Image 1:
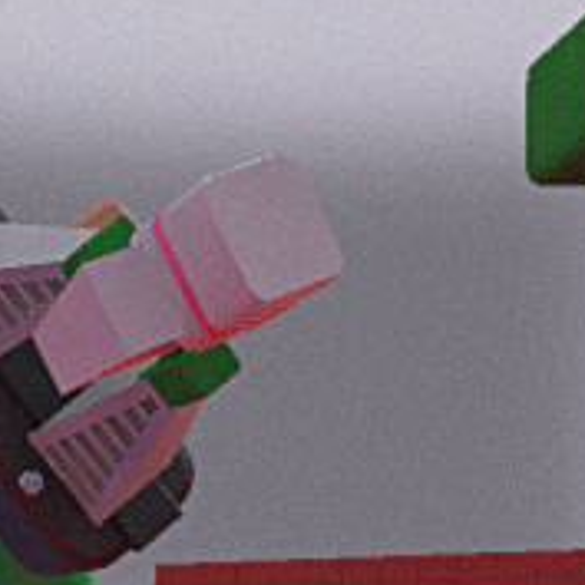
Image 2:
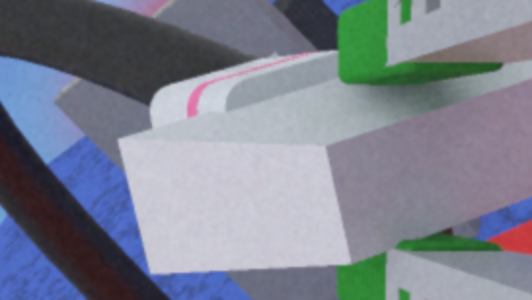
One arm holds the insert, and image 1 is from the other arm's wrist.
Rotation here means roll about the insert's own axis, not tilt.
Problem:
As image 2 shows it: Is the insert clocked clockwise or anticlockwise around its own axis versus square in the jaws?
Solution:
Anticlockwise
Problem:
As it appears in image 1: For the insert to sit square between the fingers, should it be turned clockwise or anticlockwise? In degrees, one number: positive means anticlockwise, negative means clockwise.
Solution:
15.9
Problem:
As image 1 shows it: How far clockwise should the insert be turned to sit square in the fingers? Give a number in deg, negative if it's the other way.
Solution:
-15.9
